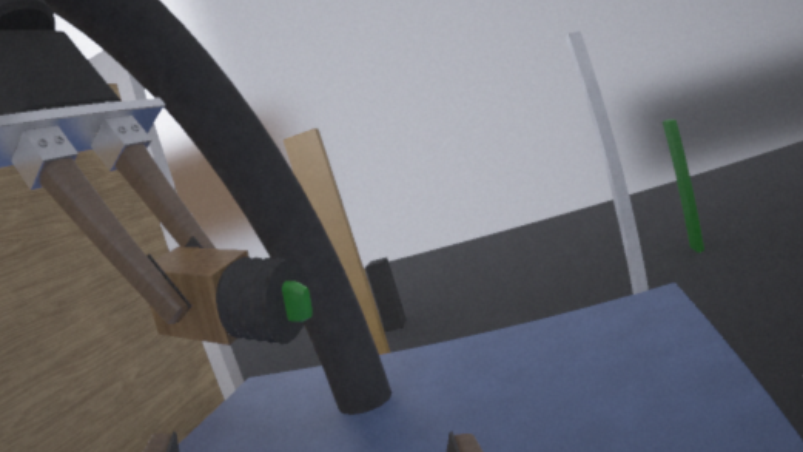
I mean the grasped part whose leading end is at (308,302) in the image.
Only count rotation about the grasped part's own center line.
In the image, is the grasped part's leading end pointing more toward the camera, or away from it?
Toward

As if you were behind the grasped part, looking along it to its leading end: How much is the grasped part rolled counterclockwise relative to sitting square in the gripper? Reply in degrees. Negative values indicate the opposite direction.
-6.5
